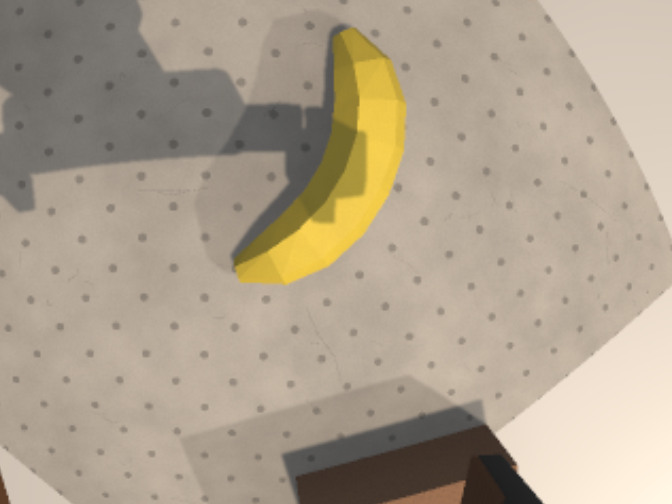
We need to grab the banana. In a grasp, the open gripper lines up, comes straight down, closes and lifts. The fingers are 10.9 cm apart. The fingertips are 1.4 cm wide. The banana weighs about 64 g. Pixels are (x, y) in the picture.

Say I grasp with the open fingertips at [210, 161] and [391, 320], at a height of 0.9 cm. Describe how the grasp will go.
It's held firmly, and lifts cleanly.
